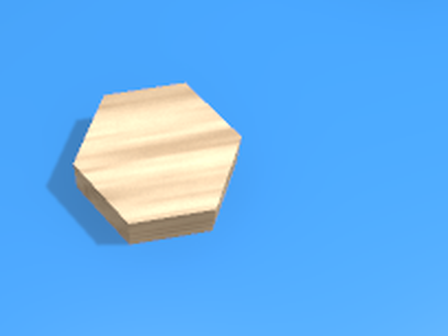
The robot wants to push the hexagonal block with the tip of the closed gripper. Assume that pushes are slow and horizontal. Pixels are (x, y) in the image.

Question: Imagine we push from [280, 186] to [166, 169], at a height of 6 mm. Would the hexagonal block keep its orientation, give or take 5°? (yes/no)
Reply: yes
